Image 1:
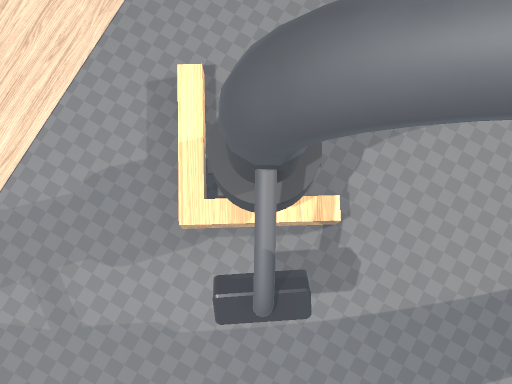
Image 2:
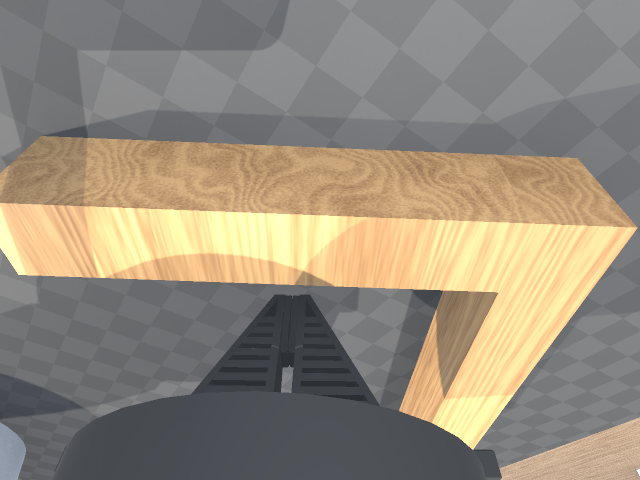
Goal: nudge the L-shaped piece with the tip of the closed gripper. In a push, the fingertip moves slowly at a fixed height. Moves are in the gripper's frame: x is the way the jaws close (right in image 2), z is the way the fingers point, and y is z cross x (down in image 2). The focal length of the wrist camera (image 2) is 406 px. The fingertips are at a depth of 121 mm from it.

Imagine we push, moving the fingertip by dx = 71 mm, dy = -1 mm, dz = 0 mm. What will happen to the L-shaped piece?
It slides along with almost no turn.
